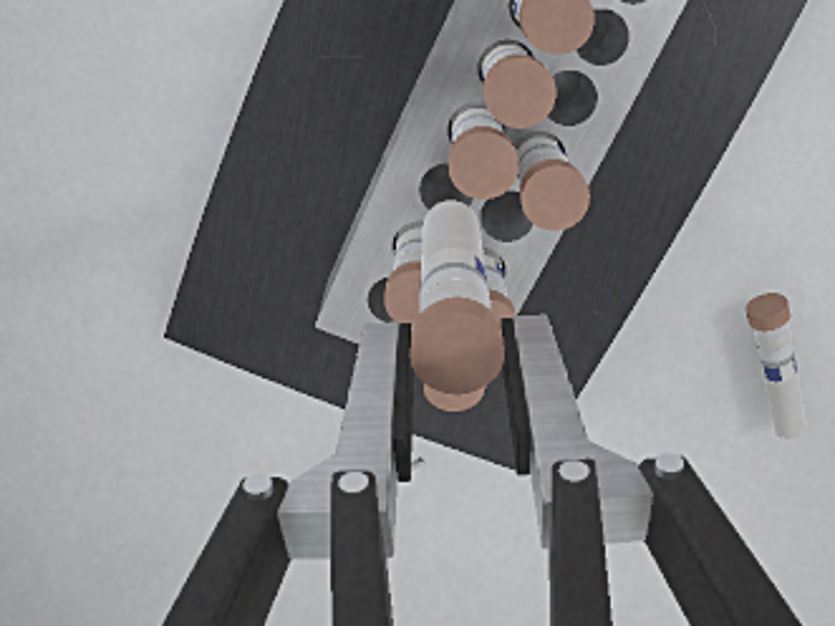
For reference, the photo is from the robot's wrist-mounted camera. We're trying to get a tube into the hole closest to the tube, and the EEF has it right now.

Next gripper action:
It's lined up and straight, so guide it straight in.
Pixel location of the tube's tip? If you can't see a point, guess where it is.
(451, 225)
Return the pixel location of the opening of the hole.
(447, 189)
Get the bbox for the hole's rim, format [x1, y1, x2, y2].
[419, 163, 475, 216]
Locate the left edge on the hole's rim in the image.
(419, 191)
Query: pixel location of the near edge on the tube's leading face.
(450, 202)
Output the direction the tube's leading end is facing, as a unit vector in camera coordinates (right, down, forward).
[-0.04, -0.41, 0.91]
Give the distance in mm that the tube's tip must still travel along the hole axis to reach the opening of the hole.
Hard to tell from this far: about 22 to 48 mm. A closer look would help.
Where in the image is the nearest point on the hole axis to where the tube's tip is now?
(448, 228)
